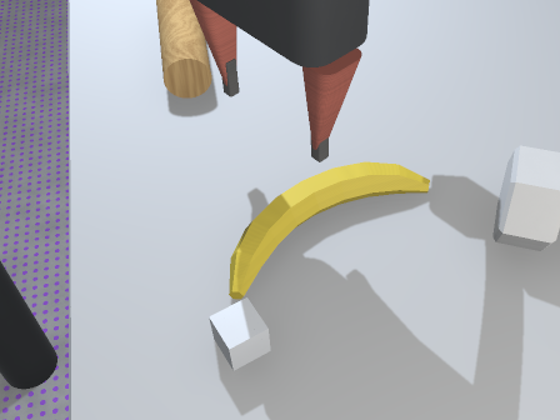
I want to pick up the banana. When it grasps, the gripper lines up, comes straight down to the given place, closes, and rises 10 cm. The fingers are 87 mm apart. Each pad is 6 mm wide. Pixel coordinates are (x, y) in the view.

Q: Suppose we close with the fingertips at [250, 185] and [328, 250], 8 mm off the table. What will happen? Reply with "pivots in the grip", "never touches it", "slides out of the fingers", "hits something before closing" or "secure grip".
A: secure grip
